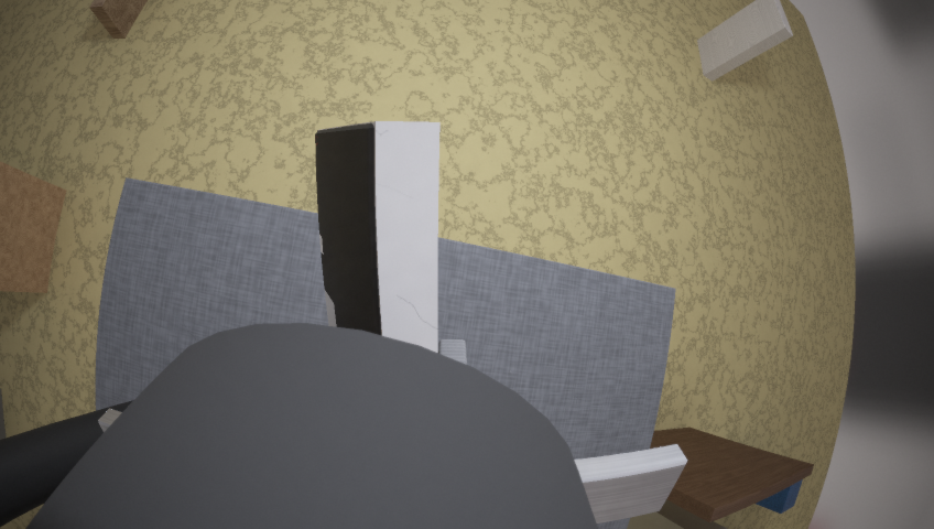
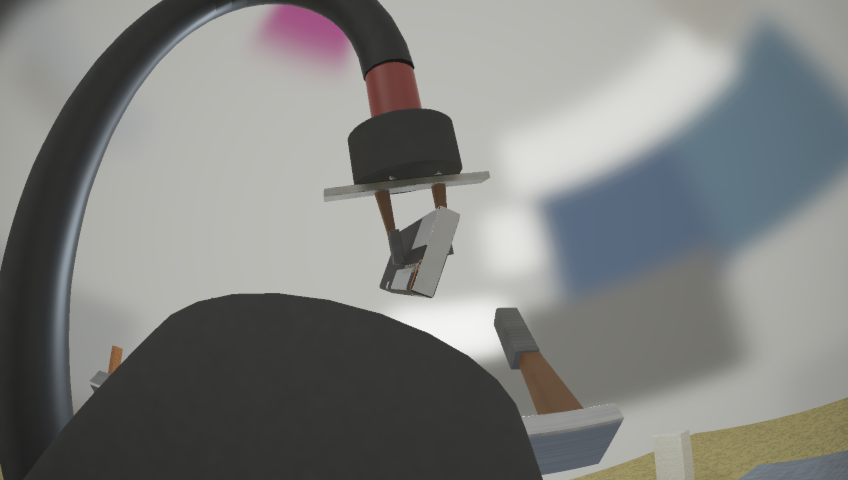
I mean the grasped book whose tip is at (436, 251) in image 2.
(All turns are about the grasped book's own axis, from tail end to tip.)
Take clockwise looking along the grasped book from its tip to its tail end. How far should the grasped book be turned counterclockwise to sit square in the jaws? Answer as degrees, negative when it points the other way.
31

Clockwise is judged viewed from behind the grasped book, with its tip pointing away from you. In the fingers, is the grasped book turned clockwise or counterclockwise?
counterclockwise

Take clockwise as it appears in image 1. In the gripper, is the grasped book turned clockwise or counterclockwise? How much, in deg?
counterclockwise, 31°

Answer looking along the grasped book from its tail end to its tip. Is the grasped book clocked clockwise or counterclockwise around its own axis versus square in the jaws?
counterclockwise
